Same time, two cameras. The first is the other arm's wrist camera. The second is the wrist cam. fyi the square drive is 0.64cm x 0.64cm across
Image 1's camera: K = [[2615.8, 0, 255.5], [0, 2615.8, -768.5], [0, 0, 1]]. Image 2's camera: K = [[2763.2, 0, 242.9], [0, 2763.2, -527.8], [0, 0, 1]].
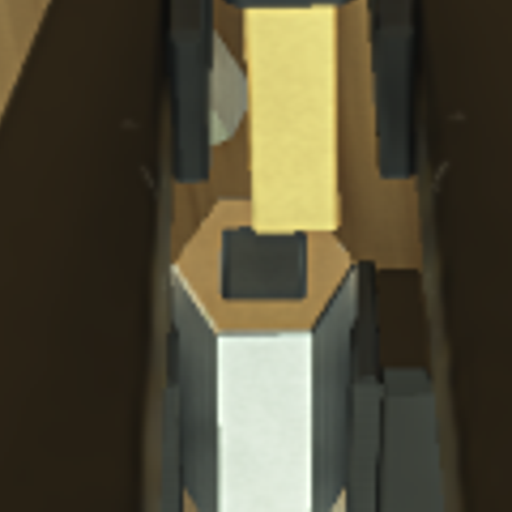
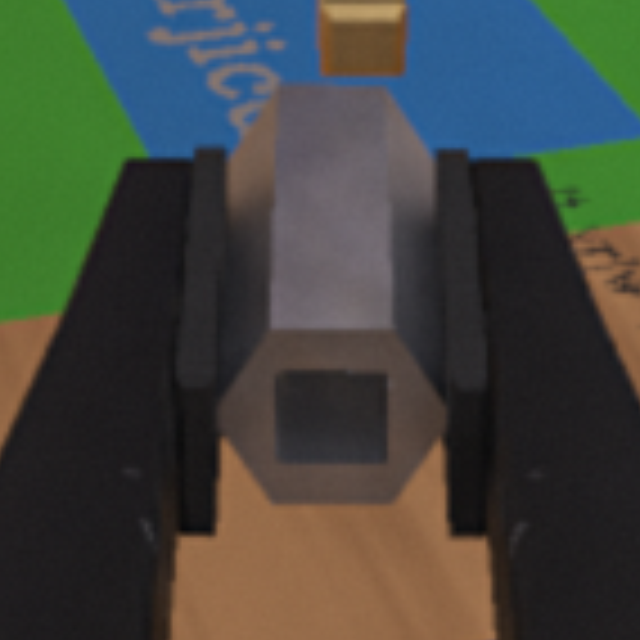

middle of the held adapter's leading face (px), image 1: (263, 263)
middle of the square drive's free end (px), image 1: (295, 200)
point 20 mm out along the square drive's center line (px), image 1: (298, 346)
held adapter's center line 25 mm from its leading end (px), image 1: (264, 459)
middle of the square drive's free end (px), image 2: (363, 47)
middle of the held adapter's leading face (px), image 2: (331, 161)
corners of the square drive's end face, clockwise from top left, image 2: (326, 17), (400, 16), (399, 76), (327, 77)
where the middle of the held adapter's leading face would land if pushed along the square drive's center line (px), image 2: (328, 66)
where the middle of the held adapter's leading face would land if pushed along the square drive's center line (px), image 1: (260, 181)
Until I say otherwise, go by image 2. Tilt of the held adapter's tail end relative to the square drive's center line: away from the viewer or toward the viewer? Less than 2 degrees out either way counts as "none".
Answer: toward
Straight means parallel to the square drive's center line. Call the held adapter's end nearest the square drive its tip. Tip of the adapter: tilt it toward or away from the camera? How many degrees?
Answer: Toward, 5.5°
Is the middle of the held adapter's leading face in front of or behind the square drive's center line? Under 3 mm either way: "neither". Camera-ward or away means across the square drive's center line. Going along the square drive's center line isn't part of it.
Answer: neither
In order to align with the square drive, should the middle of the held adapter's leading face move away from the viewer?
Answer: no
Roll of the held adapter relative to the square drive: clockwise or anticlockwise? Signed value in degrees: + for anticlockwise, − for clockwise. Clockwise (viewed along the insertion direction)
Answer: 0.0
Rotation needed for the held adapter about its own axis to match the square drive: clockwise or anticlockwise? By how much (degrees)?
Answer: 0.0 degrees
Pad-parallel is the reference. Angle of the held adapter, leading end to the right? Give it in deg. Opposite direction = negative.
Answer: 0.0
